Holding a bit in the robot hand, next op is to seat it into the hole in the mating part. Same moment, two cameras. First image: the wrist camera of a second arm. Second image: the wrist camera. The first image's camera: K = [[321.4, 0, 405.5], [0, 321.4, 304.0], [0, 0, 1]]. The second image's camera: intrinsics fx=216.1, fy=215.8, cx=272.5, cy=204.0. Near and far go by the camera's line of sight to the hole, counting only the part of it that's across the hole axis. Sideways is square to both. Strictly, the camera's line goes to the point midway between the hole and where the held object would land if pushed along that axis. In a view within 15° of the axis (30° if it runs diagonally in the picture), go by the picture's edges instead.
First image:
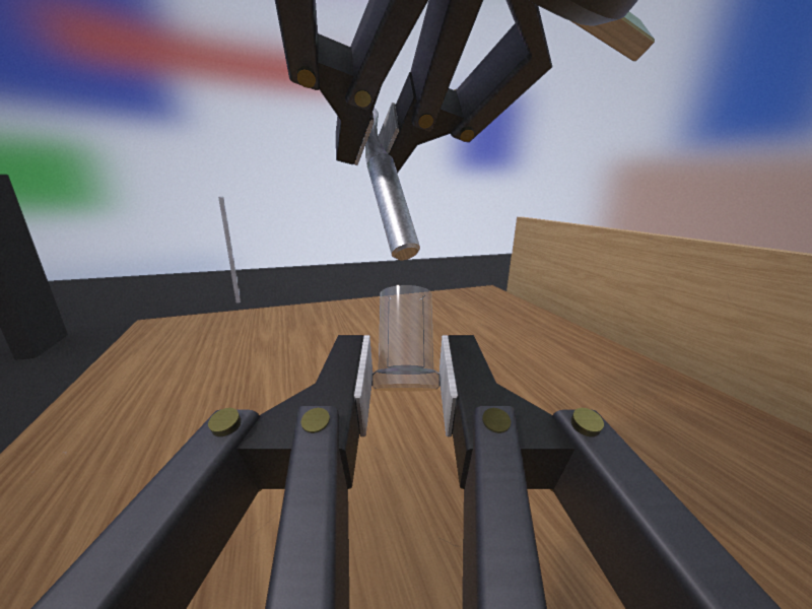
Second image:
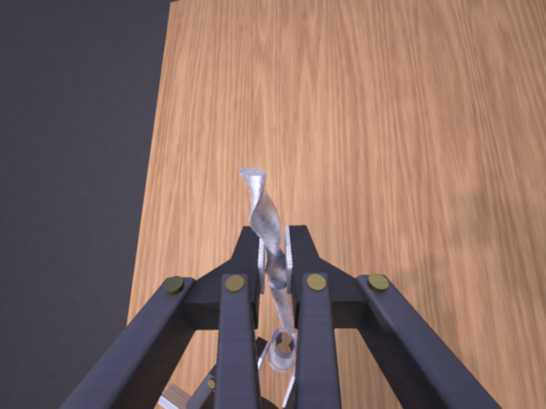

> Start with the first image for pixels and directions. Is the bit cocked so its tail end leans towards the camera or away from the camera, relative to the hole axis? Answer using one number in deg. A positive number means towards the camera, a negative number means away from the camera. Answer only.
-1
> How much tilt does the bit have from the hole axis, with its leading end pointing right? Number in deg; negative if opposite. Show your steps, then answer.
Leading end at x=406, y=253
30 mm back along its center line: x=383, y=175
If it were straight, that would be at x=406, y=171
The difference has a component of 23.1 px left
At about 3.05 px/mm, that's 23.1 / 3.05 = 7.6 mm
Its tail end leans asin(7.6 / 30) = 15° that way, so its leading end points right
Final answer: 15
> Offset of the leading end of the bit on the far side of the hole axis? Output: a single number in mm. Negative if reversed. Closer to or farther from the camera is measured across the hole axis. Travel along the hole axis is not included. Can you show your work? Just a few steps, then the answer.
The first image: leading end at x=406, y=253, hole at x=405, y=294
The second image: leading end at x=291, y=324, hole at x=285, y=341
Let g be the gap along the axis, d the offset away from the first image's camera, and s the offset to the right in the first image
s ≈ 0.2 mm
In the first image it looks 12.1 mm out along the axis: 0.94 g - 0.34 d = 12.1
In the second image it looks 7.4 mm out along the axis: 0.28 g + 0.96 d - 0.08 s = 7.4
Solving: g = 14.2 mm, d = 3.6 mm
Final answer: 3.6
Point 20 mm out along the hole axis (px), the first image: x=405, y=230
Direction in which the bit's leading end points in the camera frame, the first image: [0.25, 0.91, -0.32]
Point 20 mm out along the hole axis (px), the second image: x=289, y=327
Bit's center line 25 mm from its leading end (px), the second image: x=283, y=293
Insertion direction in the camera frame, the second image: [-0.05, 0.74, 0.67]
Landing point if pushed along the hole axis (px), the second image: x=288, y=334
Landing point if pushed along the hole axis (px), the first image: x=406, y=299
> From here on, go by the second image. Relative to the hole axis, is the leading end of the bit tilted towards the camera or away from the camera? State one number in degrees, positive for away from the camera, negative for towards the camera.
-2
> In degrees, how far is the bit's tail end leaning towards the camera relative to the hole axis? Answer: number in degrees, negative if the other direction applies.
-2
